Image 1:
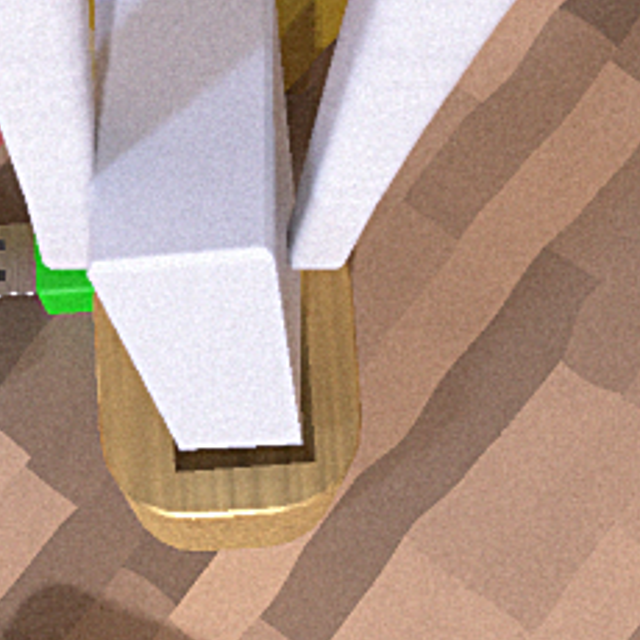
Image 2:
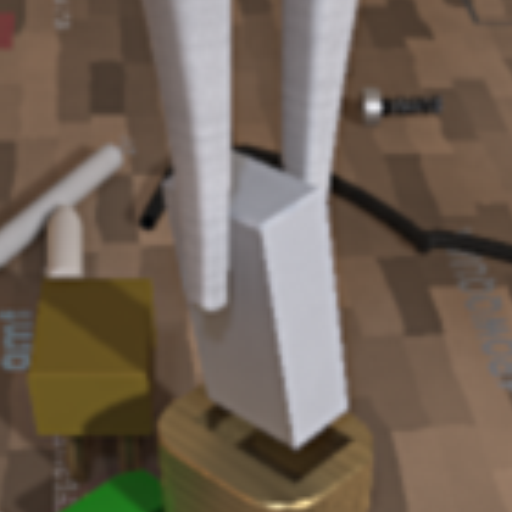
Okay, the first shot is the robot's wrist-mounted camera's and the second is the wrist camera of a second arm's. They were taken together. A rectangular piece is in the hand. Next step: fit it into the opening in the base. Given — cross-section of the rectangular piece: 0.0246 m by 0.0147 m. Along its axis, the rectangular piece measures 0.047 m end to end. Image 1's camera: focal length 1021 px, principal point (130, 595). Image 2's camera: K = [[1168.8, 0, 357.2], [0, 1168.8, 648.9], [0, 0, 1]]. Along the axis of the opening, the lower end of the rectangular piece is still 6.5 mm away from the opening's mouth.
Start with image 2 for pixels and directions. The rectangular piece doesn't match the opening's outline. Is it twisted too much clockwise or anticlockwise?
clockwise
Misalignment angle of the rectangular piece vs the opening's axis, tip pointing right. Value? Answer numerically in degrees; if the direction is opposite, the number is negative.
7.8
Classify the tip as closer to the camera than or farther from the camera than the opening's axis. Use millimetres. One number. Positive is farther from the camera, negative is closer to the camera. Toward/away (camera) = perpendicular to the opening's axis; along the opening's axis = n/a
-0.5
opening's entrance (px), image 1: (238, 361)
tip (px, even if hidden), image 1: (240, 352)
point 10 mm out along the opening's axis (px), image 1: (238, 335)
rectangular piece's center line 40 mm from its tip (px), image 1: (192, 169)
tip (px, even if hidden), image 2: (277, 405)
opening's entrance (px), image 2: (273, 429)
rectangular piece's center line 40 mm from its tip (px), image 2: (247, 223)
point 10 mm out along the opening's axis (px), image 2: (273, 390)
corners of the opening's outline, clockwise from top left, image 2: (191, 420), (252, 380), (354, 439), (295, 484)
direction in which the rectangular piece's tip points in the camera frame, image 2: [0.08, 0.62, 0.78]
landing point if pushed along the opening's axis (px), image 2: (277, 431)
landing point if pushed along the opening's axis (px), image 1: (240, 368)
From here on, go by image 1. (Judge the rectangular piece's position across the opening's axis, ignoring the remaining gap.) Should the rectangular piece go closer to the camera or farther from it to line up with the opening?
Farther
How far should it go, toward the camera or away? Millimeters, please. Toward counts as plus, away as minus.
-1.0 mm
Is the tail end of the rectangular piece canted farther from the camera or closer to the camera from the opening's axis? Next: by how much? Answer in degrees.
farther, 4.9 deg
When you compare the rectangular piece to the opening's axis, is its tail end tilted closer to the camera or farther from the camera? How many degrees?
farther, 4.9 deg
